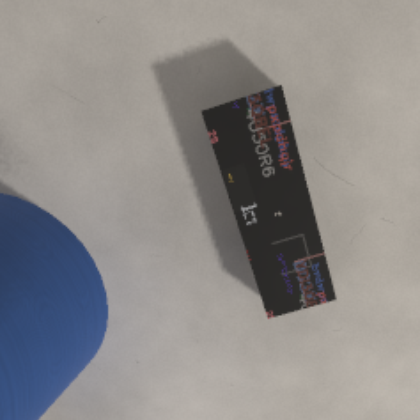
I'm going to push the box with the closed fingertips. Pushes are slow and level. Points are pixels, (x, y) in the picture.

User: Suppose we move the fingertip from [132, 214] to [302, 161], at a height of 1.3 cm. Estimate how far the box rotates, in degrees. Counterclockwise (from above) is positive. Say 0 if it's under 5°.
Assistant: -47
